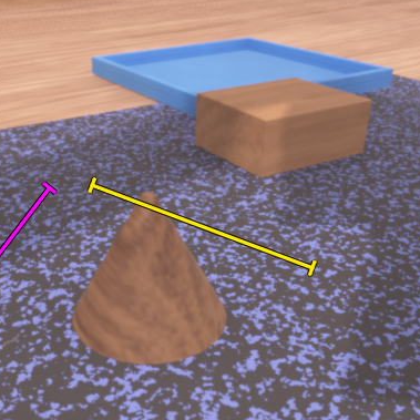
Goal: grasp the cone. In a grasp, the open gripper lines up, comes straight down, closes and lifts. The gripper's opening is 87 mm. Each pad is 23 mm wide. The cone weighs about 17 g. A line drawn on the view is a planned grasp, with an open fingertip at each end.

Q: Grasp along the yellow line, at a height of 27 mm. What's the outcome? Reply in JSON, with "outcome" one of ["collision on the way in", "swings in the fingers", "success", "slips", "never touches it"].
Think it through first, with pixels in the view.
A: Open fingertips: (92, 185) and (312, 267)
Way in: clear.
The fingers overlap it by 7 mm from their tips.
They meet a corner or a slope.
That's too steep for friction to hold.
Answer: {"outcome": "slips"}
